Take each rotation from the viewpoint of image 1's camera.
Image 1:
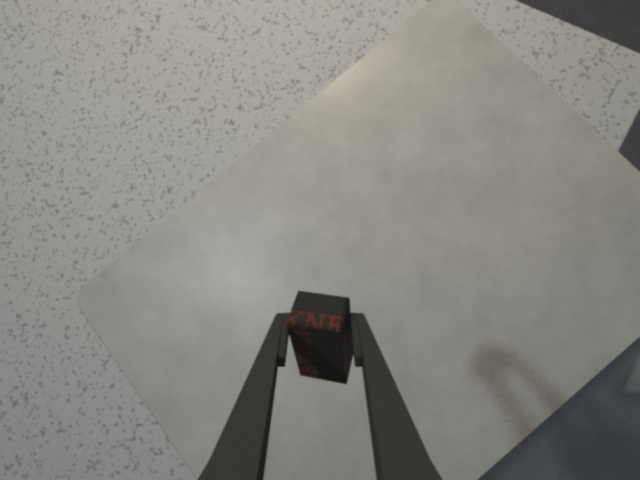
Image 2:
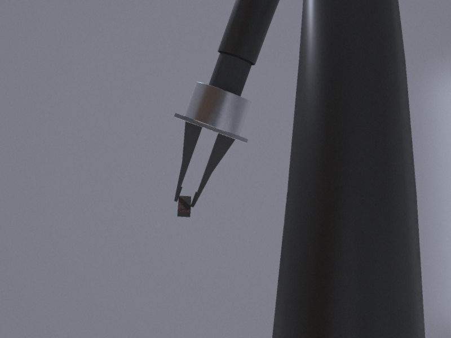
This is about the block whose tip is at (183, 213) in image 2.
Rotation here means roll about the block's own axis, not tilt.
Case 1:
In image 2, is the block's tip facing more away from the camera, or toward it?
toward

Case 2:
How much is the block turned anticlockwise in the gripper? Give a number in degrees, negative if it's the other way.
-14

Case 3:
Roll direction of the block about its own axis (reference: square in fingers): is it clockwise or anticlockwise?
clockwise
